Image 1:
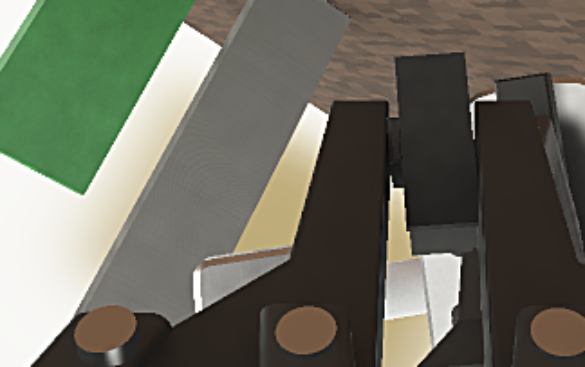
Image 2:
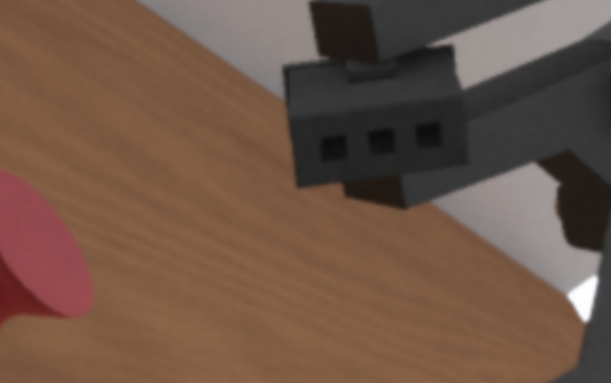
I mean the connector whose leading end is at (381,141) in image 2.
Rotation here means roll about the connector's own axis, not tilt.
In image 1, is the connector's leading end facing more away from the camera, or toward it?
Away
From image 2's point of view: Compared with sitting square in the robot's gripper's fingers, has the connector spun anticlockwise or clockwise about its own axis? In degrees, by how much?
4.2° clockwise
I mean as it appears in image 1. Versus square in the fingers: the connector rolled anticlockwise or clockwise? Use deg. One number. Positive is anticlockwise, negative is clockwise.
4.2
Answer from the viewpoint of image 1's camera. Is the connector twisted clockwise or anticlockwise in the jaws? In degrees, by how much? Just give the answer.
4.2° anticlockwise
